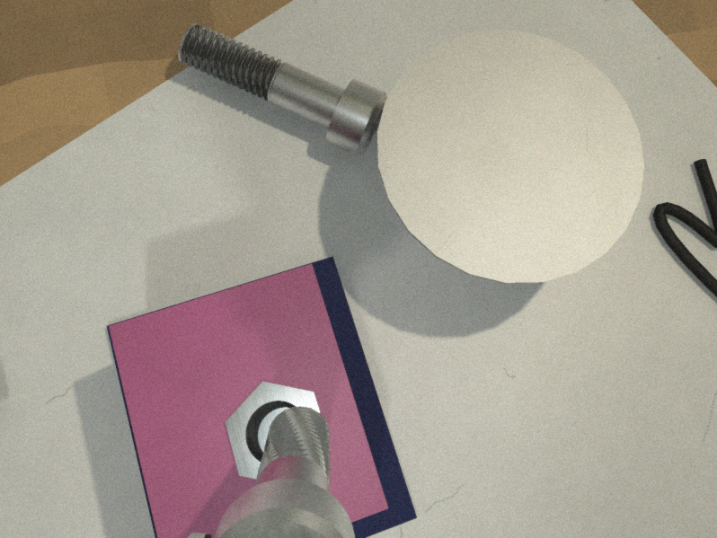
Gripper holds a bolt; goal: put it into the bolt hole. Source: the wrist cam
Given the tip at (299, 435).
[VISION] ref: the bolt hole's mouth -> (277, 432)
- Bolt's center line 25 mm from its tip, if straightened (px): (296, 434)
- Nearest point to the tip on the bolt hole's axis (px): (275, 432)
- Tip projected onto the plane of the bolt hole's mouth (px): (299, 435)
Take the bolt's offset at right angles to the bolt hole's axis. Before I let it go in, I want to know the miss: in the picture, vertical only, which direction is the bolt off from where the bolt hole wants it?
Down
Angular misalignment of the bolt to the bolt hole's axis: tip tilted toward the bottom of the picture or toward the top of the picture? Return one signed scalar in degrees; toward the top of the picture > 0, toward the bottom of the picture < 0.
+19
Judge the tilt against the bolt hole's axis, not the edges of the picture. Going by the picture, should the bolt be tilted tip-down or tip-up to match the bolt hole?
tip-down
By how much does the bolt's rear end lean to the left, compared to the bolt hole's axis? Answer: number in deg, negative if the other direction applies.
0
